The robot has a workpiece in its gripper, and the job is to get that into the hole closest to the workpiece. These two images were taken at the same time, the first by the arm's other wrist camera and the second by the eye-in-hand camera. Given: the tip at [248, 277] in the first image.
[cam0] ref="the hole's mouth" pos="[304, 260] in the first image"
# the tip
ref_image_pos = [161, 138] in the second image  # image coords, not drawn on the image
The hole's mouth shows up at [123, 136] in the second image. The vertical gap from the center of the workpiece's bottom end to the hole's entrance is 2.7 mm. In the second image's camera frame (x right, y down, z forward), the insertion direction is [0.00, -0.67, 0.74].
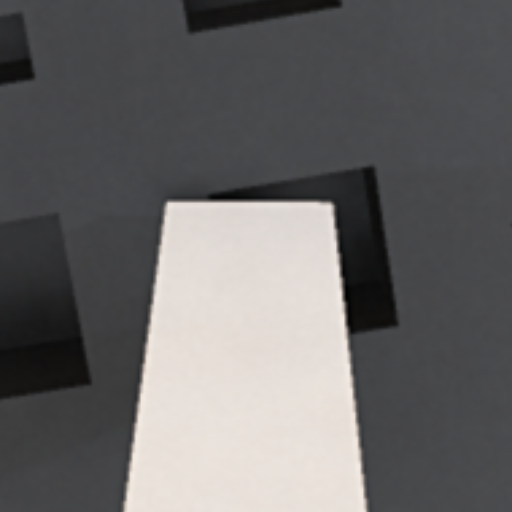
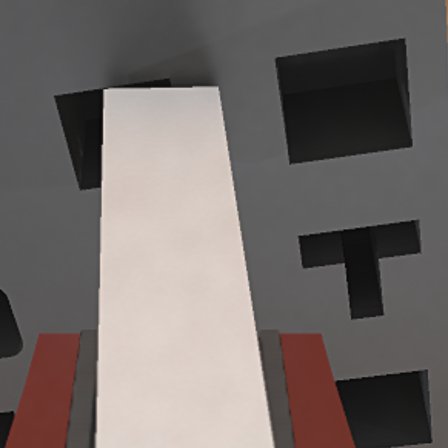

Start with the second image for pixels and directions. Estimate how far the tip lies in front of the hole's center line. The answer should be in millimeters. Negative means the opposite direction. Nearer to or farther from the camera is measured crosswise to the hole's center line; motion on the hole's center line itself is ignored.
+2
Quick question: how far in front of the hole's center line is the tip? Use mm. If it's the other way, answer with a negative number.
+2
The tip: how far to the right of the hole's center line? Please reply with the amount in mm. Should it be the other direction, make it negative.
+6
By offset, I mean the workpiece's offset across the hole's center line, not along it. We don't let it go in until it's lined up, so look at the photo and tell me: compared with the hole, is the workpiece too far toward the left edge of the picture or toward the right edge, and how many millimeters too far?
Toward the right edge, 6 mm
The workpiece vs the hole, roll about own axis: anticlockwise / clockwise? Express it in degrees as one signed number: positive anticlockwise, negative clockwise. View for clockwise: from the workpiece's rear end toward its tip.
-10
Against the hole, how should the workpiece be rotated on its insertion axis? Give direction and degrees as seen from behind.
Anticlockwise 10°
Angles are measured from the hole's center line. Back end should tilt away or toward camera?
away
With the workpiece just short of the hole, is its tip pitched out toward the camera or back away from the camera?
Back away from the camera
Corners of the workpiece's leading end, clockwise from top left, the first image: [167, 200], [331, 201], [327, 353], [168, 351]
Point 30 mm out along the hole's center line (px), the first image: [324, 334]
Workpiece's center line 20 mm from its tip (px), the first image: [247, 351]
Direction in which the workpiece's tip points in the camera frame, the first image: [0.05, -0.37, 0.93]
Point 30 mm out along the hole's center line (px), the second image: [116, 253]
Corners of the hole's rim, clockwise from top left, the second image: [53, 95], [169, 78], [189, 174], [79, 190]
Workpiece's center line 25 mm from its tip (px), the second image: [166, 217]
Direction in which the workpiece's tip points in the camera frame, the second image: [-0.04, -0.57, 0.82]
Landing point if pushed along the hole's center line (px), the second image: [161, 129]
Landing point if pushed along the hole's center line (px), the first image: [247, 271]
